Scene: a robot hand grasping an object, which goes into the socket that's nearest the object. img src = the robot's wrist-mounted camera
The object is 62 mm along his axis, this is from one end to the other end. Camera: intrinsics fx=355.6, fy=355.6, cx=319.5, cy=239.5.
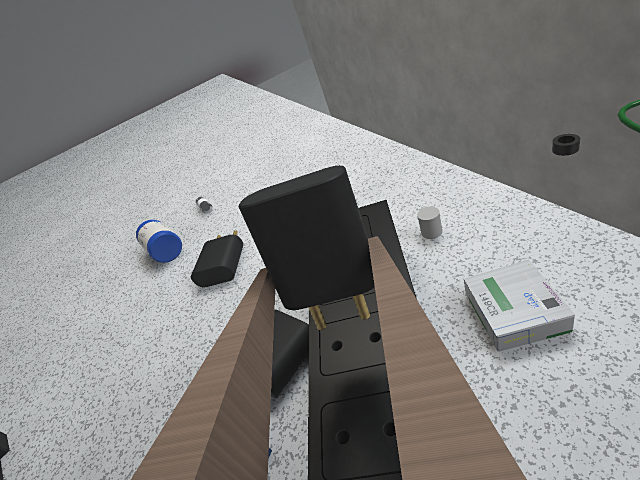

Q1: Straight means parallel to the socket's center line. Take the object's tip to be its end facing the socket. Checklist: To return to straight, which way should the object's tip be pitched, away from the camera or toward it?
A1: The tip should be pitched 14° away from the camera.
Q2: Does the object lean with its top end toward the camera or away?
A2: away
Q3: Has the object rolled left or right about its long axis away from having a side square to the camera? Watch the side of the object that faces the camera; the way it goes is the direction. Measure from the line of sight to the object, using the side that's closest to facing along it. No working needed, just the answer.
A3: left
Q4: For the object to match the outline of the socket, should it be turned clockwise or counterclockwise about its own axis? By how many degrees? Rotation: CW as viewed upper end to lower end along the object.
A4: 0°
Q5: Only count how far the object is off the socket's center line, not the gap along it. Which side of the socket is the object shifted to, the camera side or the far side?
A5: The camera side, 7 mm.
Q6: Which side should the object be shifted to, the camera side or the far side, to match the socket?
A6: The far side, 7 mm.
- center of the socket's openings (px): (355, 341)
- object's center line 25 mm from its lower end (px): (324, 272)
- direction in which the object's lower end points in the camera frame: [0.33, 0.87, 0.37]
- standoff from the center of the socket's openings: 25 mm
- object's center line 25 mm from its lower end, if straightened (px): (324, 283)
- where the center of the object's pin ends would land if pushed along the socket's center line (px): (359, 354)
